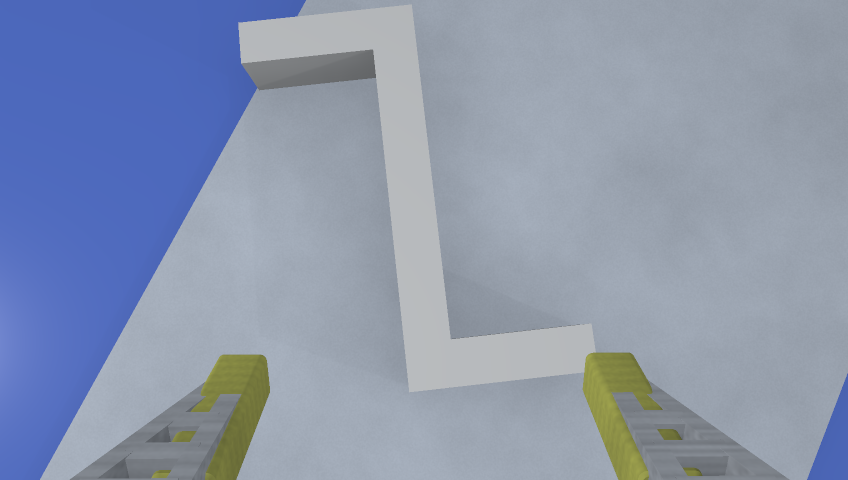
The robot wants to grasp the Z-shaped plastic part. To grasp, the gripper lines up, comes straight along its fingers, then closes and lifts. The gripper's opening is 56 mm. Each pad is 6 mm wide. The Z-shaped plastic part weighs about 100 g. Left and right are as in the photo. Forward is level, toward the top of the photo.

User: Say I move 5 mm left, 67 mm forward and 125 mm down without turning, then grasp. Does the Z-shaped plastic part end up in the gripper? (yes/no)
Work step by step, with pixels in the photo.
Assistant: Open fingertips: [340, 180] and [484, 180]
Their height above the table: 20 mm
Way in: clear.
The fingers overlap it by 9 mm from their tips.
Width at the pads: 17 mm
Once gripped, the pads press on it about 5° from head-on.
Weight: about 100 g
Center of mass: [411, 197]
The pads can hold that.
Answer: yes

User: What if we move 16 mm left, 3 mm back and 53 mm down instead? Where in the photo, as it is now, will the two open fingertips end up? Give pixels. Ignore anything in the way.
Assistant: [257, 373] and [473, 372]

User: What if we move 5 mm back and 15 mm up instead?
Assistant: [243, 413] and [608, 411]

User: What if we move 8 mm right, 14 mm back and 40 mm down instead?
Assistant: [344, 423] and [580, 422]

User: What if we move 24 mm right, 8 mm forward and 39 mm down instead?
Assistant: [410, 331] and [643, 330]

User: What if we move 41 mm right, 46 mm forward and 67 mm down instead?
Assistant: [470, 201] and [662, 200]
